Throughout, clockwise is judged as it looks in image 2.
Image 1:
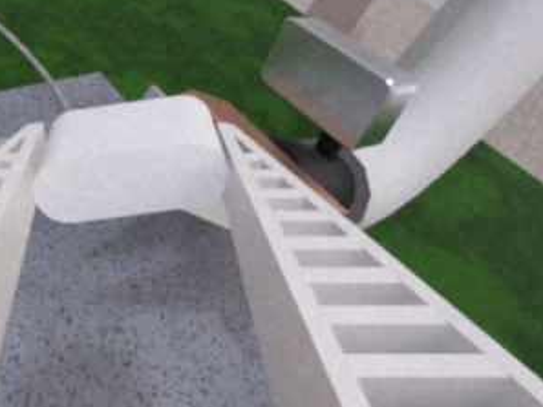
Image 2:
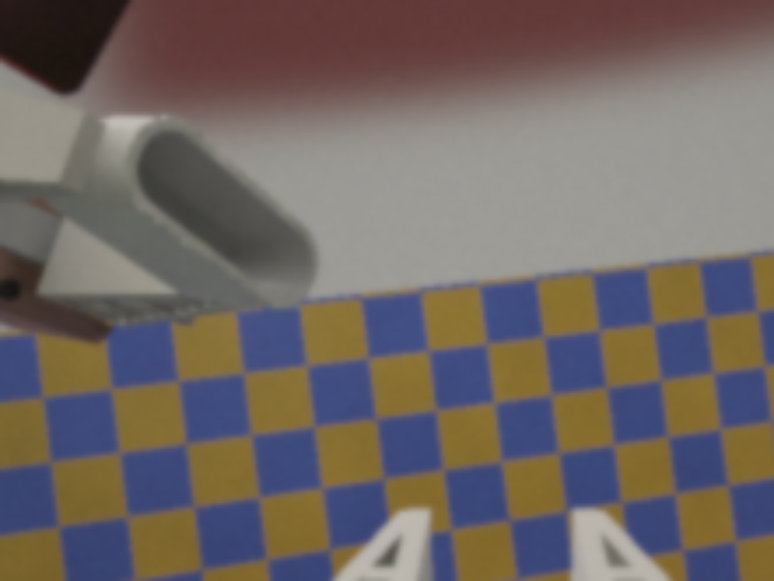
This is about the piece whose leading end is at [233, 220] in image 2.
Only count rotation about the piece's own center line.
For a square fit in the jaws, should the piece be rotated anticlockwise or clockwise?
Anticlockwise
